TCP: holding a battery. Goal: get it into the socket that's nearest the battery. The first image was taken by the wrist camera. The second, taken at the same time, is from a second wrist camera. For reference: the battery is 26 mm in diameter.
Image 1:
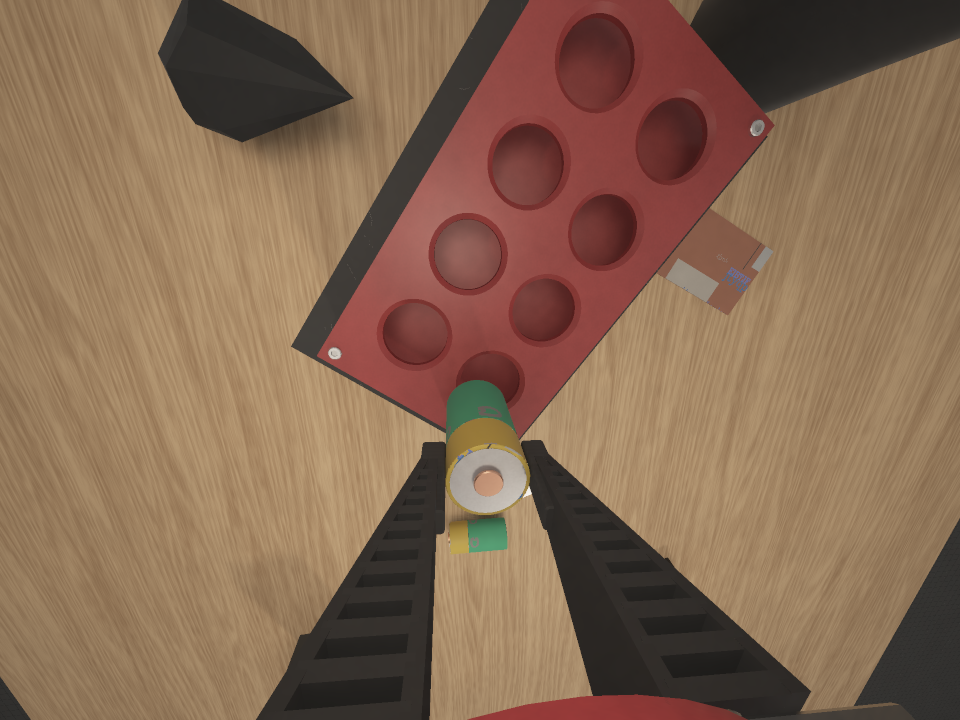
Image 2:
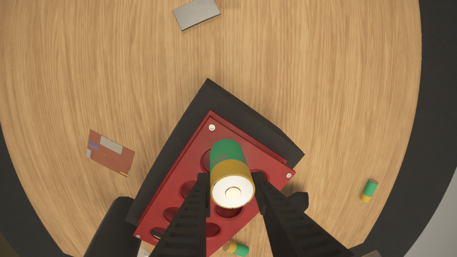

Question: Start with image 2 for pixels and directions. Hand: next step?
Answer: Shift the battery 7 mm to the left and 9 mm away from the viewer. Then push it straight in.
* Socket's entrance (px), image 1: (490,383)
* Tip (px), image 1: (476,407)
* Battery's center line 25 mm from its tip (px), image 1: (481,437)
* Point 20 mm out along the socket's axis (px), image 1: (496,404)
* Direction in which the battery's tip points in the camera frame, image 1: [-0.08, -0.32, 0.94]
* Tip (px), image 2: (226,153)
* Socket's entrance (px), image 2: (218,163)
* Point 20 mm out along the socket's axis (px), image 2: (219,176)
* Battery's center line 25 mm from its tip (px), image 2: (229,170)
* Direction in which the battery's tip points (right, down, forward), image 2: [-0.08, -0.32, 0.94]
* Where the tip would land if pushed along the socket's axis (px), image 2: (226,152)
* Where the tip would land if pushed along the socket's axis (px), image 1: (475,405)
